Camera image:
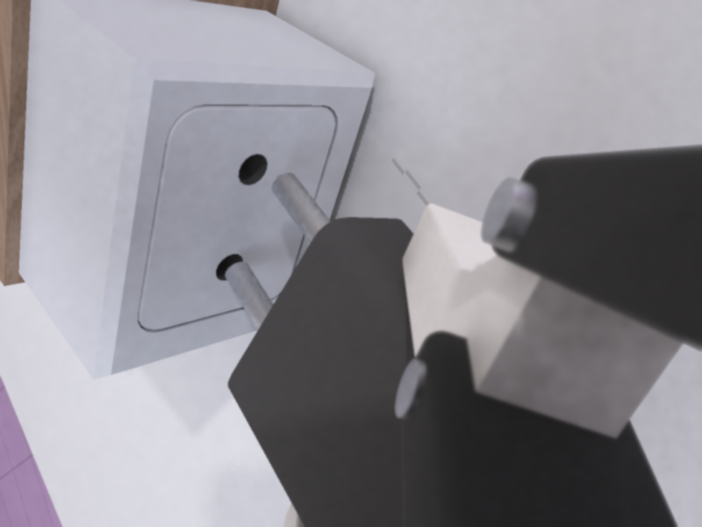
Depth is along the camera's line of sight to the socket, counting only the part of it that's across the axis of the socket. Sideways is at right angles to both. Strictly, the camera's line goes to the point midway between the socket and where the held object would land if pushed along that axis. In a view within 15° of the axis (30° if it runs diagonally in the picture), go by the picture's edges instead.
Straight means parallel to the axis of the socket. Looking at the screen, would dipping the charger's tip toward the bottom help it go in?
Yes
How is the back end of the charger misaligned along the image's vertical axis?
Tilted down
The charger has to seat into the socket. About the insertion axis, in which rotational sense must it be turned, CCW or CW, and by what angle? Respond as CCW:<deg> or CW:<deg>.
CCW:6.3
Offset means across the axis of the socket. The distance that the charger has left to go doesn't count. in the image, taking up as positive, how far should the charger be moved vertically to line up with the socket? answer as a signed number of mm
-1.1 mm
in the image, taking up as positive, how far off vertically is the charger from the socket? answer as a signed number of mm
+1.1 mm
